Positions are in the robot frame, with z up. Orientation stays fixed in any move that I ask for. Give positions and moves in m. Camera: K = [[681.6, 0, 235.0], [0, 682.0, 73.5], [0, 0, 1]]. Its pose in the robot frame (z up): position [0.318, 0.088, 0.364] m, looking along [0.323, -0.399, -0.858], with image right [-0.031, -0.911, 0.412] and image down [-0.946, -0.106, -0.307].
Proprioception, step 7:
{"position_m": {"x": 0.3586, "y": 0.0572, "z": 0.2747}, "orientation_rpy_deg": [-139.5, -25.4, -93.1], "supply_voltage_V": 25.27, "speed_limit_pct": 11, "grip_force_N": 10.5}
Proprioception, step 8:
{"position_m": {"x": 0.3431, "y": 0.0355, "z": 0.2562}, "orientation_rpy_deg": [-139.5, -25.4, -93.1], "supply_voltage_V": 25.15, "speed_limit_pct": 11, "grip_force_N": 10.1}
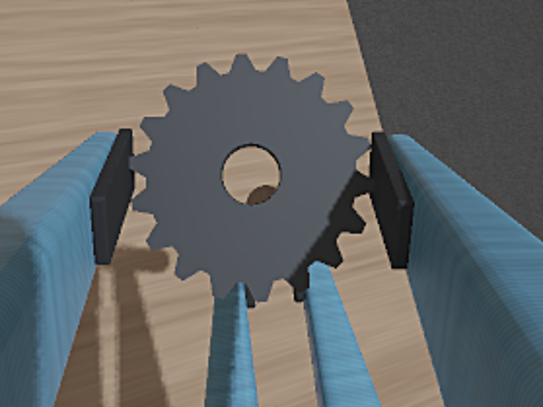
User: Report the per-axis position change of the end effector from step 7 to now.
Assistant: {"x": -0.0155, "y": -0.0217, "z": -0.0185}
